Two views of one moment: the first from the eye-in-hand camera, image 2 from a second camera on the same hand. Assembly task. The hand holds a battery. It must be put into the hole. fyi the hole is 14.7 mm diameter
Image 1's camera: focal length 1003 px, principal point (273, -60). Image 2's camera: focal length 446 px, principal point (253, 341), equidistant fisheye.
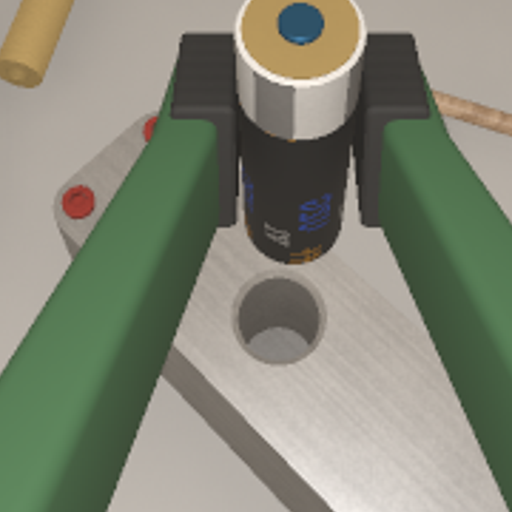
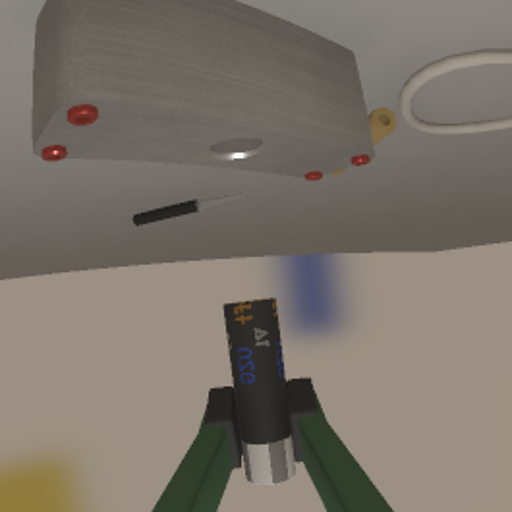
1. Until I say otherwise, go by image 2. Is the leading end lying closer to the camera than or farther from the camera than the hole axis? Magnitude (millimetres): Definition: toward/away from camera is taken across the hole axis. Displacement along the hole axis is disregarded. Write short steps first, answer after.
Image 2: leading end at (249, 300), hole at (237, 149)
Image 1: leading end at (293, 217), hole at (278, 315)
Let g be the gap along the axis, d the offset away from image 2's camera, and s the offset to the right in image 2
s ≈ -1.9 mm
In image 2 it looks 39.9 mm out along the axis: 0.94 g + 0.33 d = 39.9
In image 1 it looks 13.5 mm out along the axis: 0.31 g + 0.95 d + 0.03 s = 13.5
Solving: g = 42.3 mm, d = 0.5 mm
=> Farther, 0.5 mm
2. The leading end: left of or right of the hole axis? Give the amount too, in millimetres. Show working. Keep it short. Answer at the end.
Leading end at (249, 300), hole at (237, 149)
Gap along the axis ≈ 42.3 mm
Pushed straight in, it lands at (230, 150)
Its miss has a component of 6.9 px left
Scale that way ≈ 3.63 px/mm
Offset = 6.9 / 3.63 = 1.9 mm
=> Left, 1.9 mm
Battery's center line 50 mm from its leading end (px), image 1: (300, 26)
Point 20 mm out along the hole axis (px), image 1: (279, 274)
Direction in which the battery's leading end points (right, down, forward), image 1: [0.00, 0.63, 0.78]
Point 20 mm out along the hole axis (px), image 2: (246, 218)
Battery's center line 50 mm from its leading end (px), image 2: (271, 475)
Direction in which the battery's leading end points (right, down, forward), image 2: [-0.12, -0.99, -0.09]
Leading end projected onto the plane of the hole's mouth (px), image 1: (289, 314)
